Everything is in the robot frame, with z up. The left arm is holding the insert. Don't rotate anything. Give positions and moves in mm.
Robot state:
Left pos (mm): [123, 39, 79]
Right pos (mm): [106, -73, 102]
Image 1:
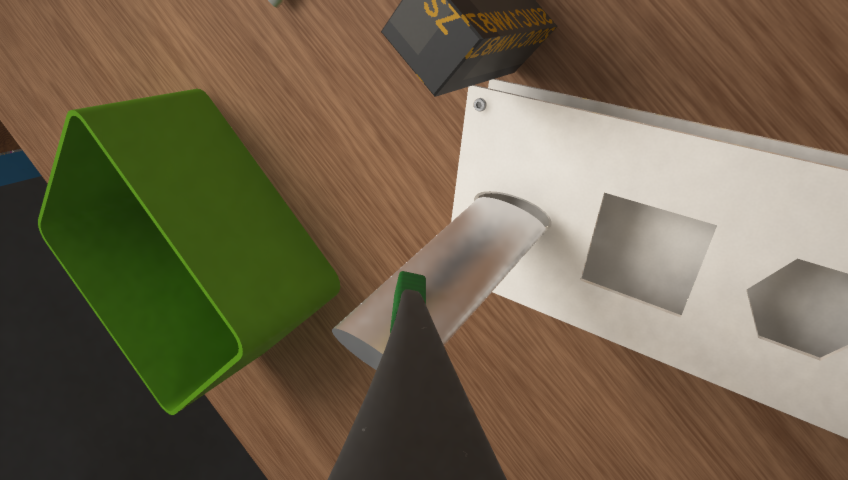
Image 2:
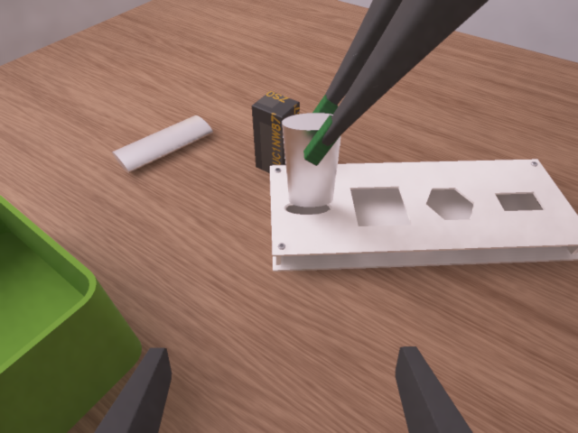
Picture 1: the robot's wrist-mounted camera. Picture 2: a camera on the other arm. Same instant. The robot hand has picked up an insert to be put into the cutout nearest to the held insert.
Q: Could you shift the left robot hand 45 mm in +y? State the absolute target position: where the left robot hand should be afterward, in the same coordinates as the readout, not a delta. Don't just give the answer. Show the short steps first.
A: Now at [123, 39, 79]
Move by [0, 45, 0]
x: 123 + 0 = 123
y: 39 + 45 = 84
z: 79 + 0 = 79
Final answer: [123, 84, 79]
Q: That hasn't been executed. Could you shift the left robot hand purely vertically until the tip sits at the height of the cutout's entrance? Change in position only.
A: [0, 0, -6]
